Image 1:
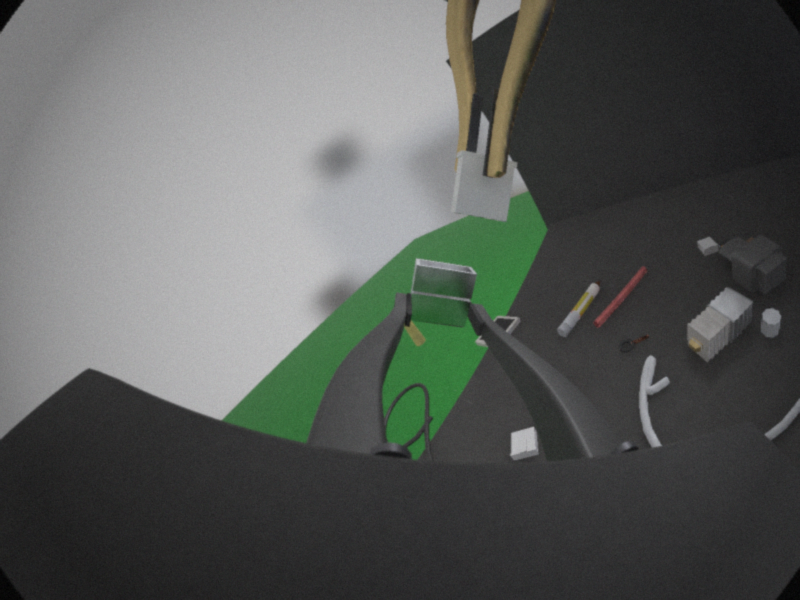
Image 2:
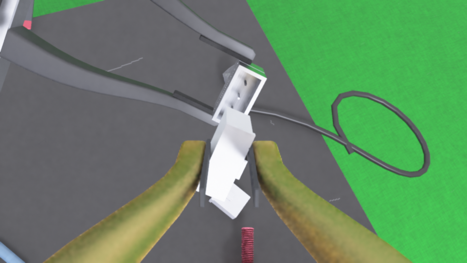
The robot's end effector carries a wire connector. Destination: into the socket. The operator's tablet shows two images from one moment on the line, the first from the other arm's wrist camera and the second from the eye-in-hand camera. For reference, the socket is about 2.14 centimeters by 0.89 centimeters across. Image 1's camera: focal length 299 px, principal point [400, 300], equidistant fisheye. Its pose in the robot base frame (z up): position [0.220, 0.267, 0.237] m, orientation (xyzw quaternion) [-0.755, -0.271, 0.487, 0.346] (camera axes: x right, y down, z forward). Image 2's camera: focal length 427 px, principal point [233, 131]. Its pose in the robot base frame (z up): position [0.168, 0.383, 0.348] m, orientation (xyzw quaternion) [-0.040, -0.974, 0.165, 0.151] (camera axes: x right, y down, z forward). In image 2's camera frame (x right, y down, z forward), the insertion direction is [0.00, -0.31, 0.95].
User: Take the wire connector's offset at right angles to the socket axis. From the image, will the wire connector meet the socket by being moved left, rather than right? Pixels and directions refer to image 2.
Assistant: No

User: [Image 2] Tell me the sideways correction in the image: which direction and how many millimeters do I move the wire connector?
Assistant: Right, 5 mm

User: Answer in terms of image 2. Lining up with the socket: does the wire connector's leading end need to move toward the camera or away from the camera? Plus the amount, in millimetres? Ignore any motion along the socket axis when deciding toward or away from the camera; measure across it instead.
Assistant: 8 mm toward

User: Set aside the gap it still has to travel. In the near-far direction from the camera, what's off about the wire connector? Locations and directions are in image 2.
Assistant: It's too far from the camera.

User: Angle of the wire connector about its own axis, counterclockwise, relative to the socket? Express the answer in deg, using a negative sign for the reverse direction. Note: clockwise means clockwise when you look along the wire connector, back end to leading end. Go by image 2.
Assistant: 3

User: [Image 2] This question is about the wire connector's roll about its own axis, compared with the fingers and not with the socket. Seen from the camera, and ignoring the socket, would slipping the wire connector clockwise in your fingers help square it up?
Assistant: No

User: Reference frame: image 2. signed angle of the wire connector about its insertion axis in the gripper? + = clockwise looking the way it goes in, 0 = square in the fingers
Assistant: +23°

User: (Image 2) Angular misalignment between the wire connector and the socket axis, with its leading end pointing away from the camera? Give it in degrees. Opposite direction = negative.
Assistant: 1
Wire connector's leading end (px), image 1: [478, 216]
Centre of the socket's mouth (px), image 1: [445, 266]
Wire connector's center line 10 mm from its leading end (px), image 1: [482, 192]
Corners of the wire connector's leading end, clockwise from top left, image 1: [450, 211], [498, 220], [506, 222], [455, 213]
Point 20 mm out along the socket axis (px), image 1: [454, 217]
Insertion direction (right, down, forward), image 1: [-0.14, 0.93, 0.34]
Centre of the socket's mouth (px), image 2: [238, 99]
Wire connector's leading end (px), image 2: [226, 137]
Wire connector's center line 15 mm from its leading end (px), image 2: [225, 152]
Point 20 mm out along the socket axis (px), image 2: [239, 113]
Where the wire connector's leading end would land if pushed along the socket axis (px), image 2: [226, 119]
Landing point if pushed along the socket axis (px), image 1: [468, 269]
